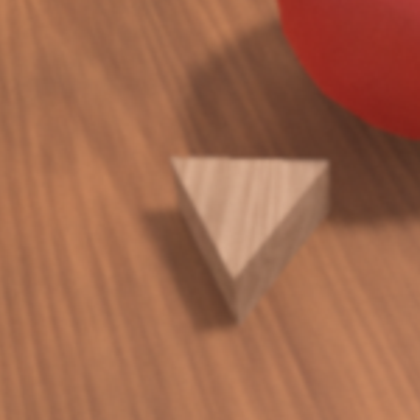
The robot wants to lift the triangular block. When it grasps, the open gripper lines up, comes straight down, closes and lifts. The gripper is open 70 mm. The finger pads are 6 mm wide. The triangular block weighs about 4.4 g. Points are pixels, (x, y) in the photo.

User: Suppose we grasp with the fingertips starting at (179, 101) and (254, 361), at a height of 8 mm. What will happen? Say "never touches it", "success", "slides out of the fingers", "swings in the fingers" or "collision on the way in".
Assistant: success
